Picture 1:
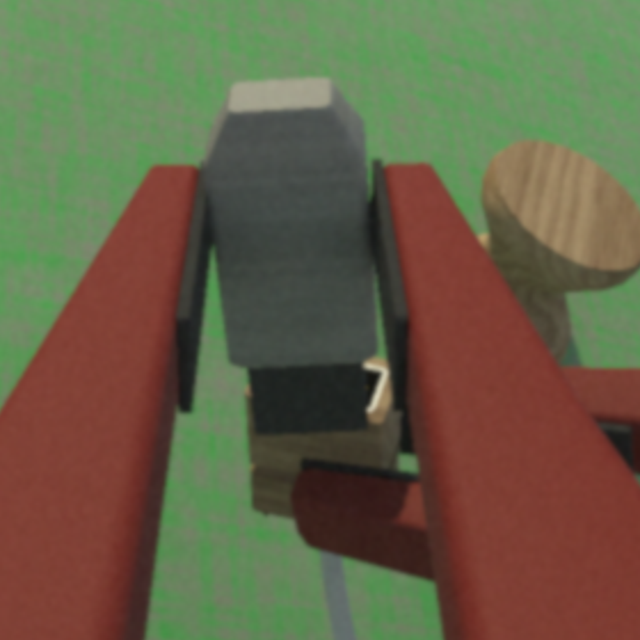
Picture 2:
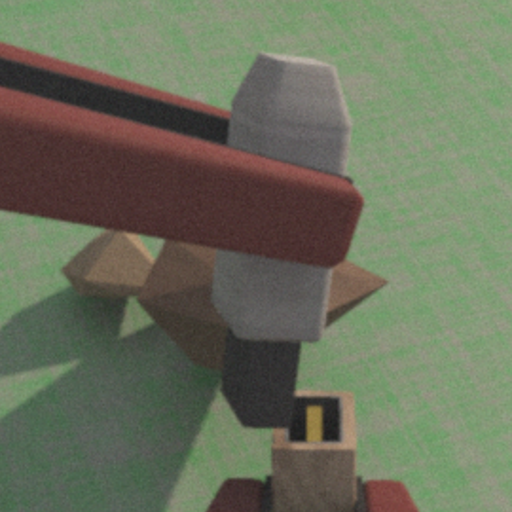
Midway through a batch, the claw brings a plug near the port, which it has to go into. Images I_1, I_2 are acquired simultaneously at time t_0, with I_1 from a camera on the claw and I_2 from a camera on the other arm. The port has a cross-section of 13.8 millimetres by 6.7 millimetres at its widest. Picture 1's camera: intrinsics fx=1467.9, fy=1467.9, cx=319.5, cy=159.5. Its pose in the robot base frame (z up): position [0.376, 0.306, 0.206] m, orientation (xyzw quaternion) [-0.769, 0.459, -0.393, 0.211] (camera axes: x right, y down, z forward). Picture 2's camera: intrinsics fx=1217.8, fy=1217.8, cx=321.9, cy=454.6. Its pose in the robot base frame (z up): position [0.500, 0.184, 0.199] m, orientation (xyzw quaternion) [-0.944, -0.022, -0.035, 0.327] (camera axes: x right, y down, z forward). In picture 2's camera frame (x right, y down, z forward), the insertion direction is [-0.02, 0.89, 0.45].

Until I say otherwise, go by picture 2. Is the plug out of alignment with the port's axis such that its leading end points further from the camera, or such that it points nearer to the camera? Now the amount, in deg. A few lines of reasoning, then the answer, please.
If it were straight, the plug would be seen about 65° from end-on
It's seen about 71° from end-on
Its back end leans 71 - 65 = 6° further from the camera, so its leading end points nearer to the camera
So: nearer, 6°

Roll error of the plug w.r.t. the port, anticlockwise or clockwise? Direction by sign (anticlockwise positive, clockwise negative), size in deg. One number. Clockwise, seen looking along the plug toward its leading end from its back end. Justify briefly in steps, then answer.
Across its leading end, its midline runs from (230, 409) to (277, 411)
Matched to the port, that would run from (229, 407) to (278, 413)
So it's rolled about 16° anticlockwise
So: +16

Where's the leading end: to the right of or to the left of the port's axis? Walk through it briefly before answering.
Leading end at (254, 410), port at (314, 418)
Gap along the axis ≈ 1.4 mm
Pushed straight in, it lands at (254, 420)
Its miss has a component of 60.3 px to the left
Scale that way ≈ 7.7 px/mm
Offset = 60.3 / 7.7 = 7.8 mm
So: left

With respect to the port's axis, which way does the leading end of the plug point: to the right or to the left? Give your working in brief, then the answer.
Leading end at (254, 410)
30 mm back along its center line: (282, 176)
If it were straight, that would be at (251, 179)
The difference has a component of 30.5 px to the right
At about 8.41 px/mm, that's 30.5 / 8.41 = 3.6 mm
Its back end leans asin(3.6 / 30) = 7° that way, so its leading end points to the left
So: left

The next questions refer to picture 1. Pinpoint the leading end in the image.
(311, 417)

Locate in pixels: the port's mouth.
(324, 378)

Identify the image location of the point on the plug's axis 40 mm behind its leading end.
(283, 123)

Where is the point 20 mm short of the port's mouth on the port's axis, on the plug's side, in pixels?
(322, 258)

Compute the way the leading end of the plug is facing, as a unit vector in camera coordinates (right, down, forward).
[0.07, 0.87, 0.49]

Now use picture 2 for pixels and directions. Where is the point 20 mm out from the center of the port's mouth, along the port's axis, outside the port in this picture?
(316, 271)

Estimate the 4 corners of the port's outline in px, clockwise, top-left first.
(290, 396), (339, 397), (340, 442), (287, 441)

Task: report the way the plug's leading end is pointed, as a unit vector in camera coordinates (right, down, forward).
[-0.13, 0.92, 0.36]

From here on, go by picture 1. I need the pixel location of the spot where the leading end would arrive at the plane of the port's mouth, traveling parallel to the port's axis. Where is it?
(312, 425)

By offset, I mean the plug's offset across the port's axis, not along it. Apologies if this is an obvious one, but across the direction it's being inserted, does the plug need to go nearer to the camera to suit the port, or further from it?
further

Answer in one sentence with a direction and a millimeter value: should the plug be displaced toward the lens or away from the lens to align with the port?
It should be displaced 7.7 mm away from the lens.

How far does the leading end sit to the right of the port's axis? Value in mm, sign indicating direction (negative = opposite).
-1.6

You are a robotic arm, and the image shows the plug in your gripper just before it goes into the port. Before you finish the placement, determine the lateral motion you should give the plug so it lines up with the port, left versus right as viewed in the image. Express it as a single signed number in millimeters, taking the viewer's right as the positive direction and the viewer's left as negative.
+1.6 mm
